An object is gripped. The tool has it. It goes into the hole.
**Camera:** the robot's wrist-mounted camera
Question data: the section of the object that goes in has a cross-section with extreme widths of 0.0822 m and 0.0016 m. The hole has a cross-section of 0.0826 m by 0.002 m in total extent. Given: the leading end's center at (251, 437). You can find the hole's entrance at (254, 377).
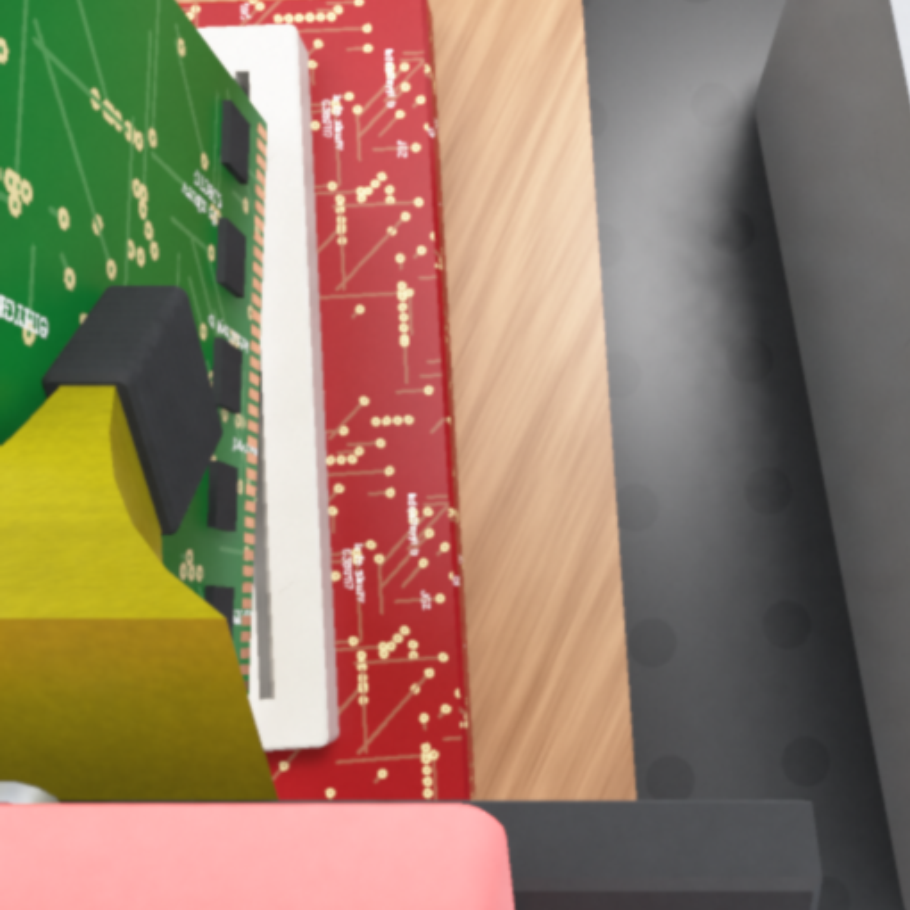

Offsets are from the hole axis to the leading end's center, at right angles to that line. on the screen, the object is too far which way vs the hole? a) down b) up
a

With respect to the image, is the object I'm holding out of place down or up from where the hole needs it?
down

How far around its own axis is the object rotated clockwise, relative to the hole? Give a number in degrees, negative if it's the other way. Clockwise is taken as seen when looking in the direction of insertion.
4

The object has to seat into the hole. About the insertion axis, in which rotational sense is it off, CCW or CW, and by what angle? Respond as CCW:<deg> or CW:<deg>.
CW:4

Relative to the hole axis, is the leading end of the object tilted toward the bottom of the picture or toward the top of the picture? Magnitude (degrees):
0°

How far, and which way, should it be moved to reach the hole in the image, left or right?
1 mm left

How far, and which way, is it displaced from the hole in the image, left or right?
1 mm right
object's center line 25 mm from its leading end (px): (176, 401)
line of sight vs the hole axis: 19°
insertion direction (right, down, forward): [-0.04, 0.10, 0.99]
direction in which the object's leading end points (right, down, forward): [0.00, 0.10, 0.99]
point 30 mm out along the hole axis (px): (176, 319)
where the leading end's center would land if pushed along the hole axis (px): (257, 441)
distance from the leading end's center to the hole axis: 8 mm
